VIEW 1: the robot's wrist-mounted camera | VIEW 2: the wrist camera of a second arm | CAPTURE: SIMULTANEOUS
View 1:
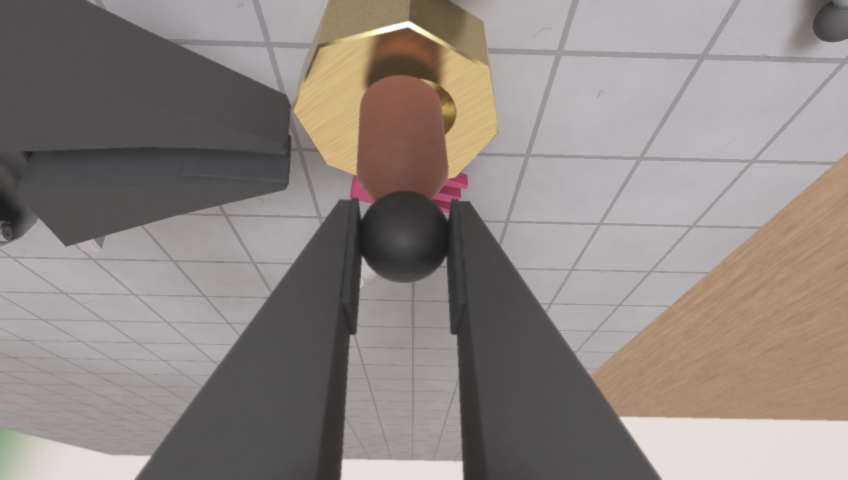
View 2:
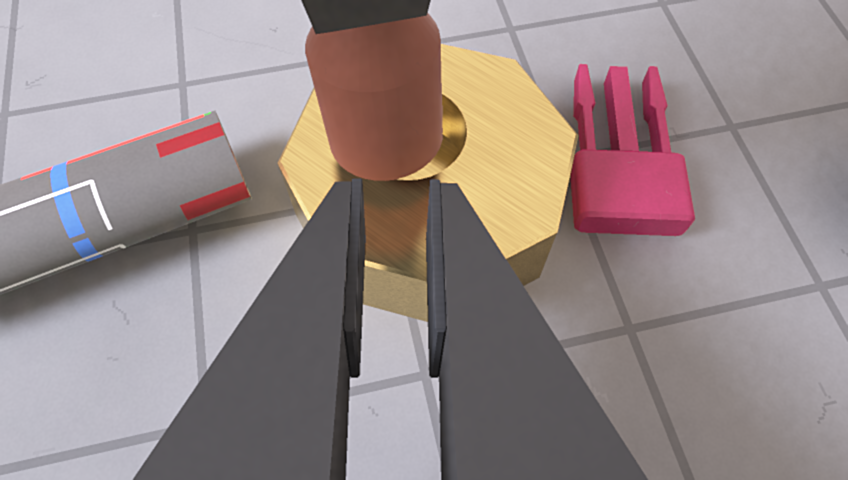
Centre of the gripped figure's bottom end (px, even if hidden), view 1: (401, 110)
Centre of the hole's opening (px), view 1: (414, 114)
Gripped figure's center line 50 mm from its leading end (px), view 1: (404, 244)
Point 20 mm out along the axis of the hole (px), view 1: (413, 159)
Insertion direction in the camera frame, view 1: [0.01, -0.84, 0.55]
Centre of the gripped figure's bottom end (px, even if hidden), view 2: (385, 135)
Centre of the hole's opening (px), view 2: (408, 130)
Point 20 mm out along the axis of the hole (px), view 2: (406, 70)
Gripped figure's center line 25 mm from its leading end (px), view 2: (373, 48)
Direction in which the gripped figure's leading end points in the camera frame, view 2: [0.04, 0.51, 0.86]
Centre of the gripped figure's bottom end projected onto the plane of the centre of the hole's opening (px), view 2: (387, 149)
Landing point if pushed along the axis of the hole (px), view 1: (401, 99)

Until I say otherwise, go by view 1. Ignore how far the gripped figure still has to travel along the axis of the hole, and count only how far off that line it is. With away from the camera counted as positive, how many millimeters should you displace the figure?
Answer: 5.7 mm

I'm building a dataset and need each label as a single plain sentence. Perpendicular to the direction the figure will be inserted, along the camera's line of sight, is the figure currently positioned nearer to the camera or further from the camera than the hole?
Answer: It is positioned nearer to the camera.

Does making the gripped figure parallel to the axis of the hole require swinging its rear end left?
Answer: Yes

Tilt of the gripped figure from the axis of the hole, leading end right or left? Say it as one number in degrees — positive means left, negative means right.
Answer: 3

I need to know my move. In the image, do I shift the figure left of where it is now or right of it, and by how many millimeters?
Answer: Right of it, 4.4 mm

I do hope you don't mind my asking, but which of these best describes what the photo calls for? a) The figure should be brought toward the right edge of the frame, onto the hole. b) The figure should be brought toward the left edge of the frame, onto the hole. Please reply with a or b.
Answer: a

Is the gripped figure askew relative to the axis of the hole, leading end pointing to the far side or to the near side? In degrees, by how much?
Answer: Far side, 2 degrees

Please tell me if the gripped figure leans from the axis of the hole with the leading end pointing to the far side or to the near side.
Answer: Far side
